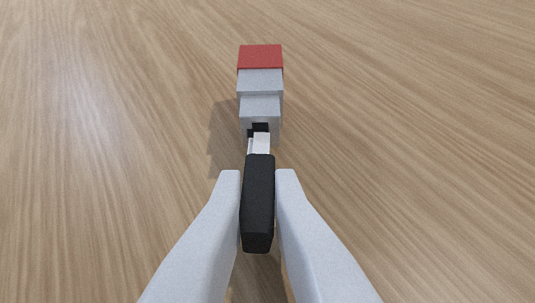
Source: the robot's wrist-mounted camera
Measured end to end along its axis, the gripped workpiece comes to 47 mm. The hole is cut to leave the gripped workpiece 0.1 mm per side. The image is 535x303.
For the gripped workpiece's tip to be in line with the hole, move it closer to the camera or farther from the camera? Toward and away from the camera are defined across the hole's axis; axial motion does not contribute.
Closer
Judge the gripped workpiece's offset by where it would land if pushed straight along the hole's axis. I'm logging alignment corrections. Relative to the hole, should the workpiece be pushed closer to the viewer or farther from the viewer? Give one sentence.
It should be pushed closer to the viewer.
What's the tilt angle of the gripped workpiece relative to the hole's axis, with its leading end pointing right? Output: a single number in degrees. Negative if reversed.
2
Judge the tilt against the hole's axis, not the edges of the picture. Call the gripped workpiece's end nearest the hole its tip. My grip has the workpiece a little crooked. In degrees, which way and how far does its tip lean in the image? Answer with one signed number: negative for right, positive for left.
-2°
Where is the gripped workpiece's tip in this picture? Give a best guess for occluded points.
(262, 142)
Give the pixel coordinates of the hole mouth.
(260, 133)
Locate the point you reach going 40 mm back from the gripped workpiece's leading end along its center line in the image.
(257, 224)
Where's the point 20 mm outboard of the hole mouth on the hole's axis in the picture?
(260, 167)
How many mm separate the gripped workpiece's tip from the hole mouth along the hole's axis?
2.2 mm
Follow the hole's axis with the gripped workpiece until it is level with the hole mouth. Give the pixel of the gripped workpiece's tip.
(262, 138)
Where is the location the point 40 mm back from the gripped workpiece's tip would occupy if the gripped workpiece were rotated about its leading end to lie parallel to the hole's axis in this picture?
(261, 224)
